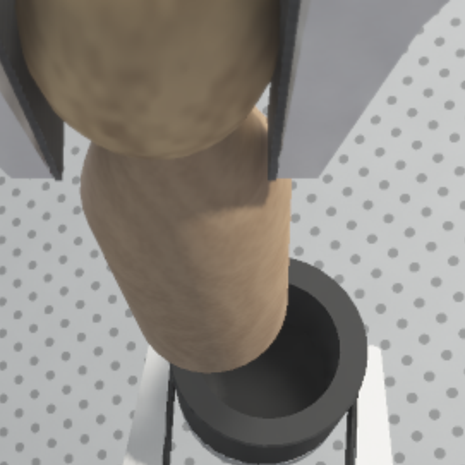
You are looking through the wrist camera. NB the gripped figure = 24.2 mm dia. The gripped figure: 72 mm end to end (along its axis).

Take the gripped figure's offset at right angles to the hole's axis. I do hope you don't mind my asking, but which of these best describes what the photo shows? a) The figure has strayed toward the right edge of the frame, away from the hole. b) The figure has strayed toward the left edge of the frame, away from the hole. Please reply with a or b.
b

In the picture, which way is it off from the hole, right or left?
left

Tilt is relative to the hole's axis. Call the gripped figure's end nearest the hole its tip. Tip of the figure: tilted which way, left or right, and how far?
4° to the right

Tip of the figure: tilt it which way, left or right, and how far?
4° to the left

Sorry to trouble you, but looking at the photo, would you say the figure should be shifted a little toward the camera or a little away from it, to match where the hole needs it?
toward

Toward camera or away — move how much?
2 mm toward the camera.

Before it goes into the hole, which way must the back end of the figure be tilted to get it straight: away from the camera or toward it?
The back end must be tilted 2° toward the camera.

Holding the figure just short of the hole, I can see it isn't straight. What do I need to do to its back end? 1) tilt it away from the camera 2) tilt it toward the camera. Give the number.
2
